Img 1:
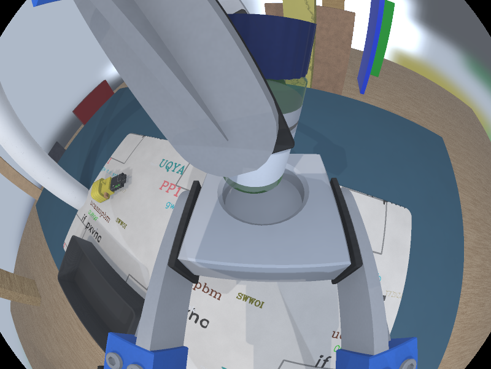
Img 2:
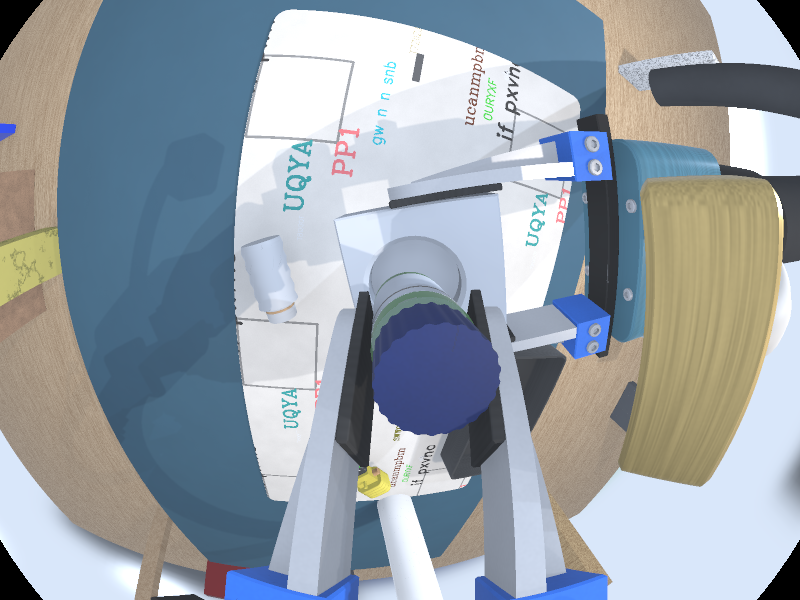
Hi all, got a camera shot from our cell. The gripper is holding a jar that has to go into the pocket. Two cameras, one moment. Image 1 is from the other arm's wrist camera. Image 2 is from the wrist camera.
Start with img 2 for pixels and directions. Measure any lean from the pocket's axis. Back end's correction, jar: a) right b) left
b
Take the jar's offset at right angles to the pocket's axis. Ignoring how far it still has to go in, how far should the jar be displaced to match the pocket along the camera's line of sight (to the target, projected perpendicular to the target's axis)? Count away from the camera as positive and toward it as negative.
-4.4 mm
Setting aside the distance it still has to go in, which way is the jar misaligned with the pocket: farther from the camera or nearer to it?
Farther
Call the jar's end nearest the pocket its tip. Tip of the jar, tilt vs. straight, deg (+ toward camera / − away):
-10°
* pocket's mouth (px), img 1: (263, 186)
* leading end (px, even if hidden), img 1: (252, 171)
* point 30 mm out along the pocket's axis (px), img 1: (259, 107)
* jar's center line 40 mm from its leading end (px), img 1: (262, 56)
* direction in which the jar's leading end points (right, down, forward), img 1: [-0.03, 0.60, 0.80]
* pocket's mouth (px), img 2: (414, 287)
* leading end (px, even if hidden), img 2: (408, 305)
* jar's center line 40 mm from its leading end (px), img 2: (429, 359)
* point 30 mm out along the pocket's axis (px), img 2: (413, 332)
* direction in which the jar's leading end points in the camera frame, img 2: [-0.07, -0.24, 0.97]
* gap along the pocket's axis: 0.0050 m
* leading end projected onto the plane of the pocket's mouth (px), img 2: (409, 299)
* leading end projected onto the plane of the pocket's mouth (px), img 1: (253, 181)
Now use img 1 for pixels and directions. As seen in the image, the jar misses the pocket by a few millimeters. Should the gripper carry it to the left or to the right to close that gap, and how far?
To the right, 3.7 mm
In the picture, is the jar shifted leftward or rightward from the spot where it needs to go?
It's shifted leftward.
